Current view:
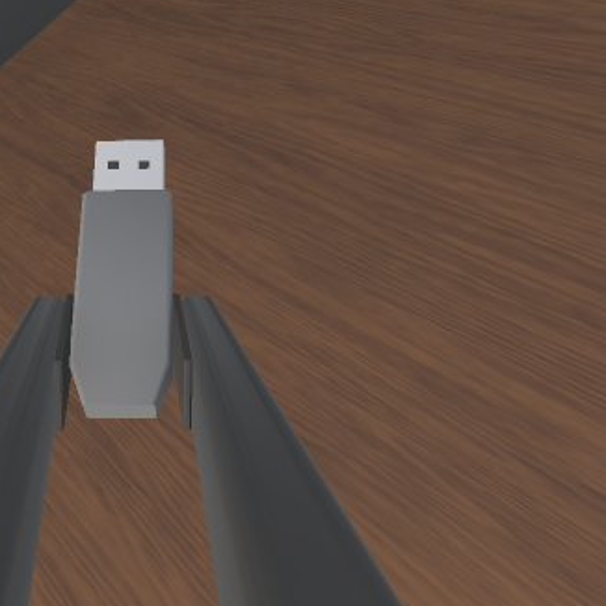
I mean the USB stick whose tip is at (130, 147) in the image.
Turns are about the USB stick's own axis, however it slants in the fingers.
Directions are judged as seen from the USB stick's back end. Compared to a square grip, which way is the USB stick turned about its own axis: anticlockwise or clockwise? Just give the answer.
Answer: anticlockwise
